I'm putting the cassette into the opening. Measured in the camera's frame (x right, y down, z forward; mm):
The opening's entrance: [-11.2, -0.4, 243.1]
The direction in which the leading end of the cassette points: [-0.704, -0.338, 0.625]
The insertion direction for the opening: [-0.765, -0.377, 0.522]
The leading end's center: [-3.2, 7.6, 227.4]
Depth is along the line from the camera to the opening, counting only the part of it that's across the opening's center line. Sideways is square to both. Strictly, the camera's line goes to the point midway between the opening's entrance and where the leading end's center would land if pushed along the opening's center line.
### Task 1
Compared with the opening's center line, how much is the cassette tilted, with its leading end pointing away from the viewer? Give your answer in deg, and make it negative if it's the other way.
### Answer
7
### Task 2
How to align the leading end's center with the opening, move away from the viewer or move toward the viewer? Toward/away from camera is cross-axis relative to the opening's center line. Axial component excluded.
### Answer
away
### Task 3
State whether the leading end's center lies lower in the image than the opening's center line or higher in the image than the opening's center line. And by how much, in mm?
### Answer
4 mm lower
